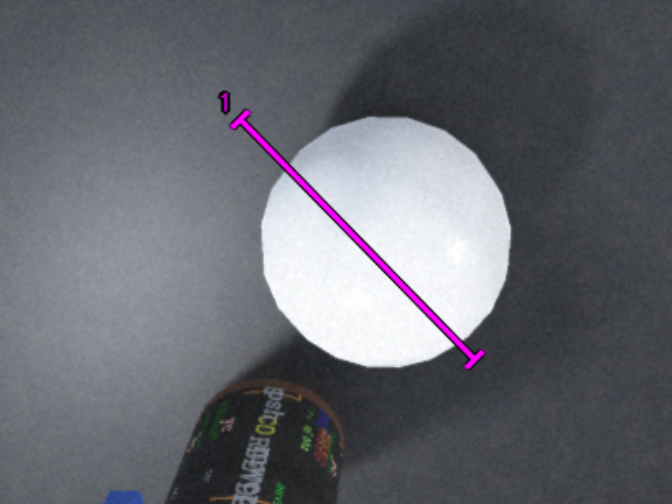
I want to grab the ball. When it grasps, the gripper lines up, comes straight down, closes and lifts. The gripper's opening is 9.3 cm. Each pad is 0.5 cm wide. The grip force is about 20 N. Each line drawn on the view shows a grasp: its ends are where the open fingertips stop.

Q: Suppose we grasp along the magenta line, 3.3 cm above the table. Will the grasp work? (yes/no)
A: yes
